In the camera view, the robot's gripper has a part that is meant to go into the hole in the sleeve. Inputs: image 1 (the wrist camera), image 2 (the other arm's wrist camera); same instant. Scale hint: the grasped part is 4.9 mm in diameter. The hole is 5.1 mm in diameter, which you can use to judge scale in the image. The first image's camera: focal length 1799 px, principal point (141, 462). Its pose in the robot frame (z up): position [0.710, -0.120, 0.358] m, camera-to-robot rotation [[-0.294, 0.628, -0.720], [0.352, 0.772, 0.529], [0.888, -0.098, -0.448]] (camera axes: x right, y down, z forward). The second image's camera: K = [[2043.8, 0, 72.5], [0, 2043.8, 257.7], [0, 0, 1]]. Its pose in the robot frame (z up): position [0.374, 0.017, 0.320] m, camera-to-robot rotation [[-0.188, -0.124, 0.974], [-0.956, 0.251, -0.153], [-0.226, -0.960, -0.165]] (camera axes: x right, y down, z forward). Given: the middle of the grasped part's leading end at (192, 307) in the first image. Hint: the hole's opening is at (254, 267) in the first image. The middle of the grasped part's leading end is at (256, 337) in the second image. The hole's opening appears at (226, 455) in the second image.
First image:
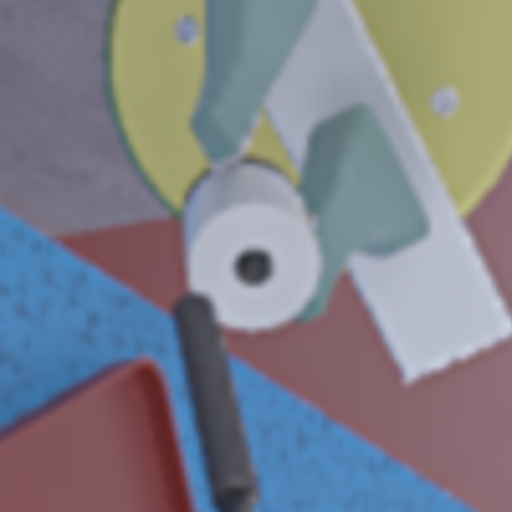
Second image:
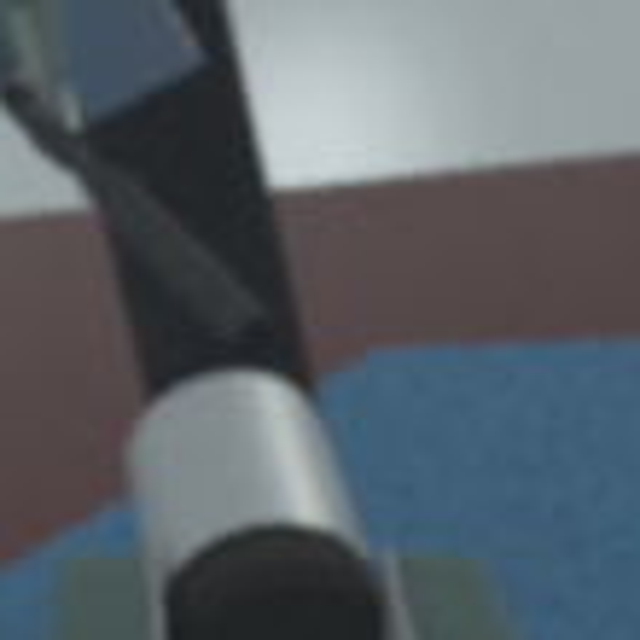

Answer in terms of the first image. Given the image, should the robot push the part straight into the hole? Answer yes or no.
No. Tilt the part's back end 2° left and 17° towards the camera, pivoting on its leading end. Move the part 7.8 mm right and 5.1 mm away from the camera. Then guide it straight in.
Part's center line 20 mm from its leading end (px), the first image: (219, 423)
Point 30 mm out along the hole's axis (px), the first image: (274, 353)
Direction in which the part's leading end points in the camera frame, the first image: [-0.11, -0.65, 0.75]
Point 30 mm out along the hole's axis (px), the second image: (173, 262)
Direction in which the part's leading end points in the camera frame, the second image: [0.39, 0.43, -0.81]
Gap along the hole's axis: 25.2 mm
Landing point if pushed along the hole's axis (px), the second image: (309, 506)
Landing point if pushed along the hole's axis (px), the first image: (184, 240)
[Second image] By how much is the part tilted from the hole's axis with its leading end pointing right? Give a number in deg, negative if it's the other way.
17
